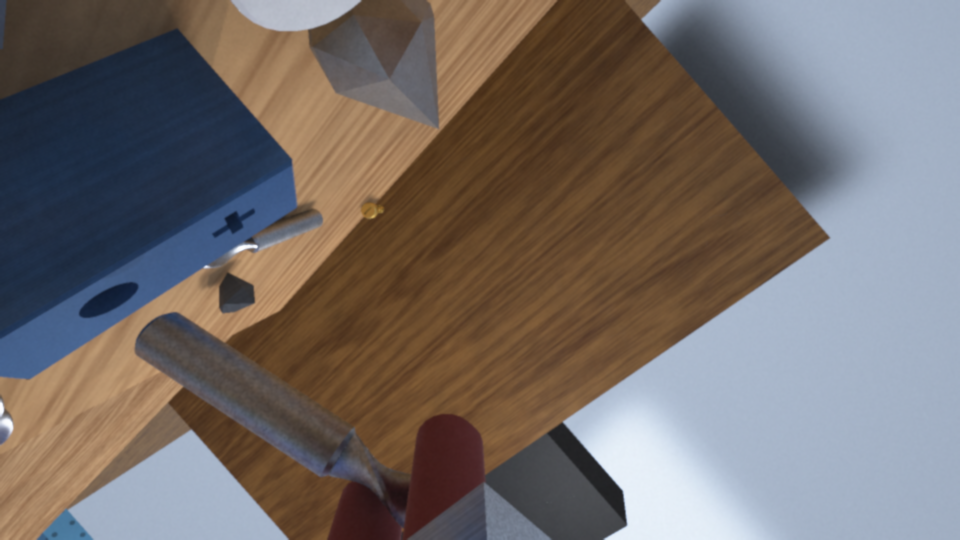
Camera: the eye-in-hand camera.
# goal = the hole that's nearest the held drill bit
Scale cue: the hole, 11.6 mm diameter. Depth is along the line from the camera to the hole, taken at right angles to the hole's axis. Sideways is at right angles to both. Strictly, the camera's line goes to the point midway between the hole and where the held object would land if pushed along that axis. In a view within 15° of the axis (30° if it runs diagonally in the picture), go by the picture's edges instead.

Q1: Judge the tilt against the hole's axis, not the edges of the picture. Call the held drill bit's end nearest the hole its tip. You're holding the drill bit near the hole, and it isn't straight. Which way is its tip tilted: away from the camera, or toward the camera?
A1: away

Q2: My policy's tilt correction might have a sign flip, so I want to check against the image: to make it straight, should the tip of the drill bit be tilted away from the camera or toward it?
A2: The tip should be tilted toward the camera.

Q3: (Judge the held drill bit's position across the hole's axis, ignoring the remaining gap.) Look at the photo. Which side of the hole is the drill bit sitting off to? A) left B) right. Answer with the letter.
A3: B

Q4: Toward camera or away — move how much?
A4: 4.0 mm away from the camera.

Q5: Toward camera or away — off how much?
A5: 4.0 mm toward the camera.

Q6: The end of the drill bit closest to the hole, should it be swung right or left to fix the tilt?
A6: It should be swung right.

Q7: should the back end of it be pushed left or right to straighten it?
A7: left

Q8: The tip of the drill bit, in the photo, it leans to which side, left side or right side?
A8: left
